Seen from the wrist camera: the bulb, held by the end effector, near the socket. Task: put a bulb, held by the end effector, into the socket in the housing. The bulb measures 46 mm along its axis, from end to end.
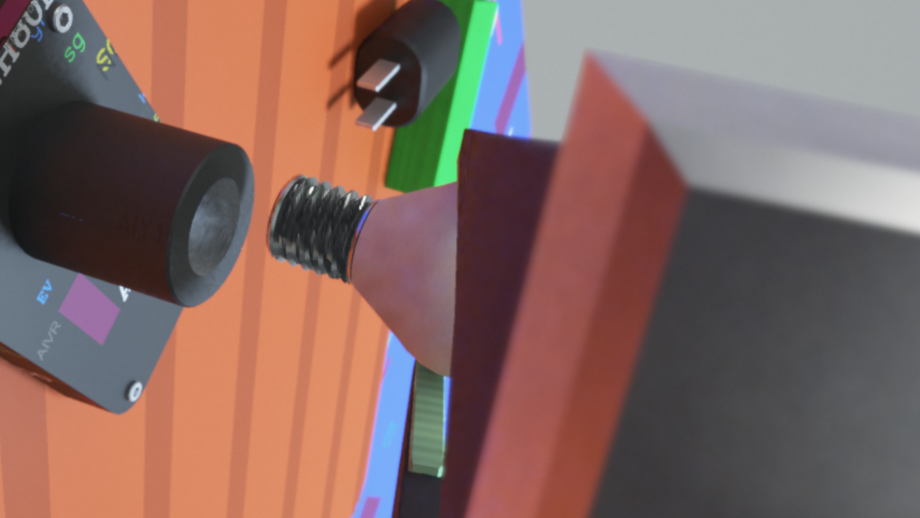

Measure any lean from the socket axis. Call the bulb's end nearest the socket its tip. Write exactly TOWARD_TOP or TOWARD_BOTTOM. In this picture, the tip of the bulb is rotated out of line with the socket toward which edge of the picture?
TOWARD_TOP
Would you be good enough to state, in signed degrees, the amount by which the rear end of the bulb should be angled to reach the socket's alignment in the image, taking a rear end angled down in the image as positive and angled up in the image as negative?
-2°
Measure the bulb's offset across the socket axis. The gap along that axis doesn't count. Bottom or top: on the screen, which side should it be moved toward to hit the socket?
bottom
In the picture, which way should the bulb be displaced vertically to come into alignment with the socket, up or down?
Down
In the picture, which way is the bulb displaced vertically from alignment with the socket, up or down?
Up
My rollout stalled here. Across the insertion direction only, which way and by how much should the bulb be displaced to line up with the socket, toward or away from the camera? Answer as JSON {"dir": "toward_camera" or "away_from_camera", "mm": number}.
{"dir": "toward_camera", "mm": 3.4}
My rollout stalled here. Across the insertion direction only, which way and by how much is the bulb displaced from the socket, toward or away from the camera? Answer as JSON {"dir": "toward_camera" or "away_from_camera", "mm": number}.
{"dir": "away_from_camera", "mm": 3.4}
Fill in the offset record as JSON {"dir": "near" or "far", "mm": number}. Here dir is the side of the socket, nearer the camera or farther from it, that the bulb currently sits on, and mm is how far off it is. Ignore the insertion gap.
{"dir": "far", "mm": 3.4}
